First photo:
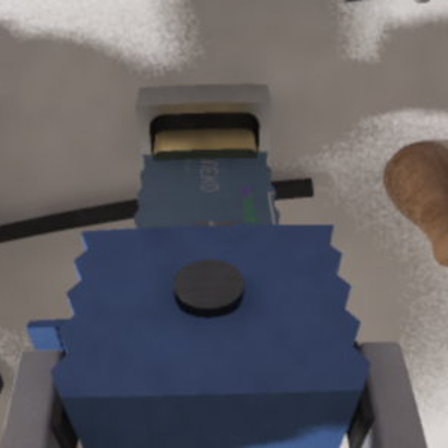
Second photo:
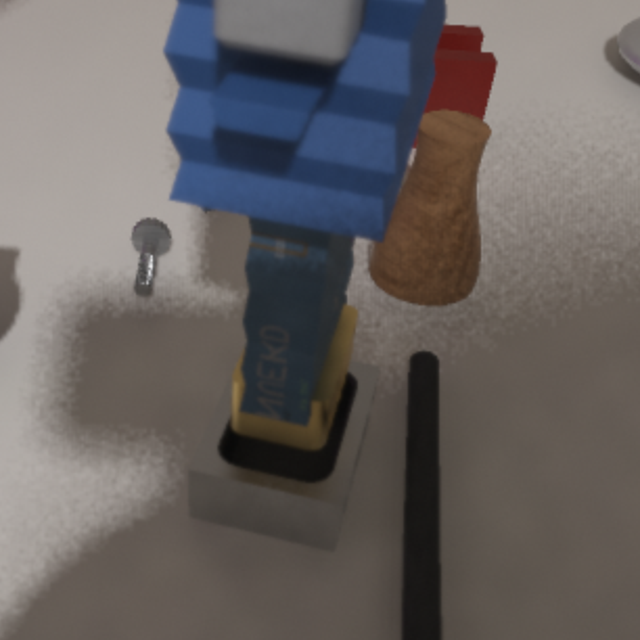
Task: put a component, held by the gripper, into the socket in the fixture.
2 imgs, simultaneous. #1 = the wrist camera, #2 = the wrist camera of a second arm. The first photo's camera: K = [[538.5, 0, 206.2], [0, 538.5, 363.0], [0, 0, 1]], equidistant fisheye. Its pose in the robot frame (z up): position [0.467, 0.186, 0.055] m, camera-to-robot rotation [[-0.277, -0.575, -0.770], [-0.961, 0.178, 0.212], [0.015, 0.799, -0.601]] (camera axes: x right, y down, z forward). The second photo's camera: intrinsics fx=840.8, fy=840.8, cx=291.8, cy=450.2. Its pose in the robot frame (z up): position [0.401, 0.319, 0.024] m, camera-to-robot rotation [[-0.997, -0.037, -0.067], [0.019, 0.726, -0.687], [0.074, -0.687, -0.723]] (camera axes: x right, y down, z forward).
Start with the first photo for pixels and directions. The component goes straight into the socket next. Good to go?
Yes. It's lined up and straight, so slide it straight in.

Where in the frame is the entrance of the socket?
(204,144)

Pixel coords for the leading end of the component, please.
(205,152)

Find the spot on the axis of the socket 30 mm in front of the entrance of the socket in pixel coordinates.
(206,204)

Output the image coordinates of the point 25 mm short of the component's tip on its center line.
(206,203)

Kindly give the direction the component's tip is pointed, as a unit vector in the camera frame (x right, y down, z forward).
[-0.02, -0.80, 0.60]

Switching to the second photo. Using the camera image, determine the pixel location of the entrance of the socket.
(291,414)

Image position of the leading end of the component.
(293,395)

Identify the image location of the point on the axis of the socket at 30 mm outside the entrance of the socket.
(304,279)

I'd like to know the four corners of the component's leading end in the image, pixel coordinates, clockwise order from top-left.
(268,343), (349,360), (320,454), (230,433)

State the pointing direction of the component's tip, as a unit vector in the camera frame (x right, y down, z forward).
[-0.07, 0.69, 0.72]

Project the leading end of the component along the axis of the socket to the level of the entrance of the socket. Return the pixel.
(291,414)

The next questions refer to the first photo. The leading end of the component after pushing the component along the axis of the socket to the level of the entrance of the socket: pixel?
(204,144)
